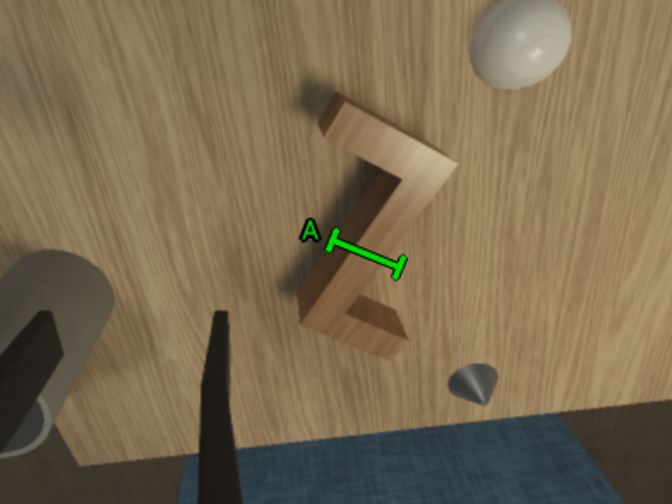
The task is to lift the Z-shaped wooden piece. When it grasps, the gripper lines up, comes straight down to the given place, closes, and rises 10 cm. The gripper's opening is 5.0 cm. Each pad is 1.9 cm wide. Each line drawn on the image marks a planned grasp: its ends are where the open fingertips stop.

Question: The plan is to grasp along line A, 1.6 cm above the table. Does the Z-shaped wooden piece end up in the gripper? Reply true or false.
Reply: true
